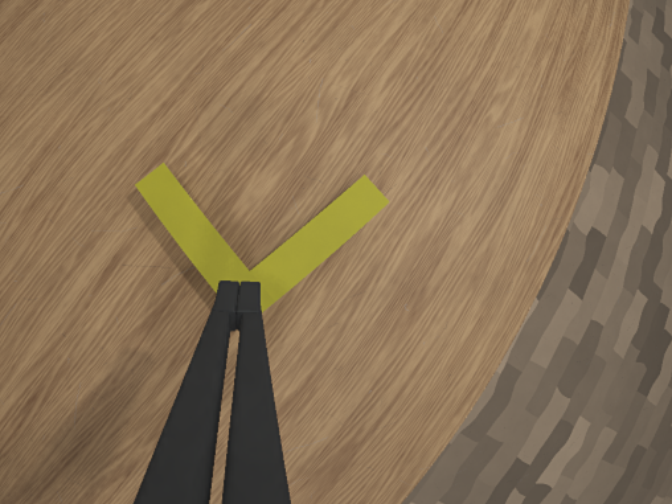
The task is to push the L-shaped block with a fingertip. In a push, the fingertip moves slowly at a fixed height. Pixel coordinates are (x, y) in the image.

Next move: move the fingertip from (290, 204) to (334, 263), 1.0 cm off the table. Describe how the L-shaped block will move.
It slides, and turns clockwise by about 30° (seen from above).
